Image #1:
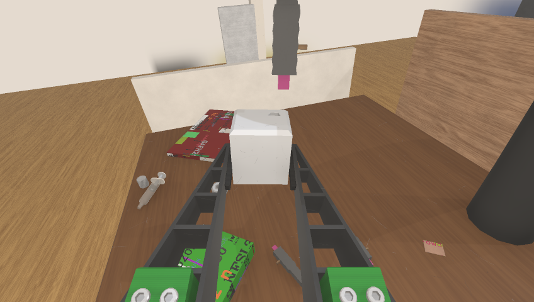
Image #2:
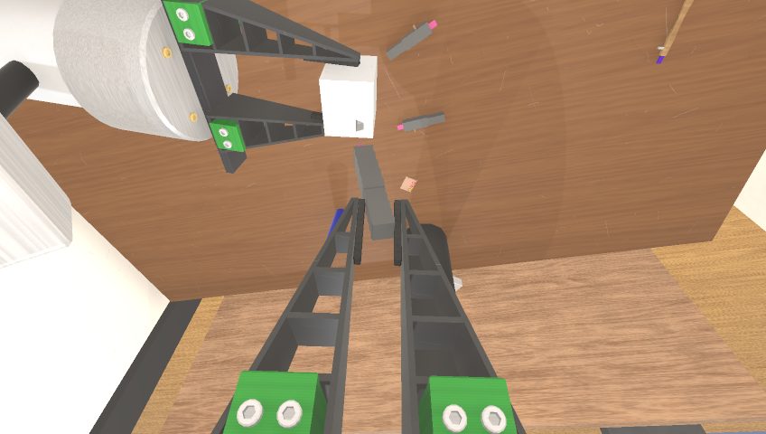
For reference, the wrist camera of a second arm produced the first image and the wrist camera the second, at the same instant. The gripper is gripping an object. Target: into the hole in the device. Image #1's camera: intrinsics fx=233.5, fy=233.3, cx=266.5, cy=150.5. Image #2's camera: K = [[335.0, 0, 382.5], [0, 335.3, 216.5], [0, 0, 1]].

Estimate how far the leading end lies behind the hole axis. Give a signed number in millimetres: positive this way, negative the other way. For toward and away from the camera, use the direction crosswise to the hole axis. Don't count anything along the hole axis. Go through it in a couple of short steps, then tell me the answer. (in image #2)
Image #2: leading end at (360, 147), hole at (359, 126)
Image #1: leading end at (283, 89), hole at (274, 113)
Let g be the gap along the axis, d the offset away from image #2's camera, and s the offset to the right in image #2
s ≈ 2.2 mm
In image #2 it looks 9.6 mm out along the axis: 0.52 g + 0.86 d - 0.01 s = 9.6
In image #1 it looks 12.2 mm out along the axis: 0.89 g - 0.04 d + 0.45 s = 12.2
Solving: g = 12.8 mm, d = 3.5 mm
Answer: 3.5

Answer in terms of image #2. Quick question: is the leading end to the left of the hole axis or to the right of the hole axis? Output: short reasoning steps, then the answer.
Leading end at (360, 147), hole at (359, 126)
Gap along the axis ≈ 12.7 mm
Pushed straight in, it lands at (363, 133)
Its miss has a component of 4.5 px to the right
Scale that way ≈ 2.02 px/mm
Offset = 4.5 / 2.02 = 2.2 mm
Answer: Right

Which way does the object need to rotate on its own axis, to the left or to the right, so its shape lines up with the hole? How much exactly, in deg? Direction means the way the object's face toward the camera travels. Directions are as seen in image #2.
0°

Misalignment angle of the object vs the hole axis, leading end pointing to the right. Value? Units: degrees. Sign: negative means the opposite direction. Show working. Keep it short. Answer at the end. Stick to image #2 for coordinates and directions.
Leading end at (360, 147)
50 mm back along its center line: (381, 222)
If it were straight, that would be at (349, 224)
The difference has a component of 31.1 px to the right
At about 2.69 px/mm, that's 31.1 / 2.69 = 11.6 mm
Its back end leans asin(11.6 / 50) = 13° that way, so its leading end points to the left
Answer: -13

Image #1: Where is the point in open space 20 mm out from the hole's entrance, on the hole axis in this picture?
(276, 75)

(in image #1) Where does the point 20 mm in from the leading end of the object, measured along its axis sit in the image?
(284, 44)

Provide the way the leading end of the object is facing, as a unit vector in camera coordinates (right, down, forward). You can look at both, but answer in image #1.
[-0.01, 0.92, 0.38]

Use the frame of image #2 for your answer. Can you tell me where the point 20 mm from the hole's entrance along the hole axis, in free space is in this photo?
(355, 149)

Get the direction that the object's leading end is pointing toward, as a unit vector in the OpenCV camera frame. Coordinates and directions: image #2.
[-0.20, -0.70, 0.68]

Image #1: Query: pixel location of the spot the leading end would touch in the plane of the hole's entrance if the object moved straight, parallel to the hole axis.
(281, 112)

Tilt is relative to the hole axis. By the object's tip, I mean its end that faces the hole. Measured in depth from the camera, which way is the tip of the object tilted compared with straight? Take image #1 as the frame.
Toward the camera

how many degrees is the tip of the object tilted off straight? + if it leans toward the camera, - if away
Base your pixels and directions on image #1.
+14°

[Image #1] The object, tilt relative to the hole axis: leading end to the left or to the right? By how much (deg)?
1° right
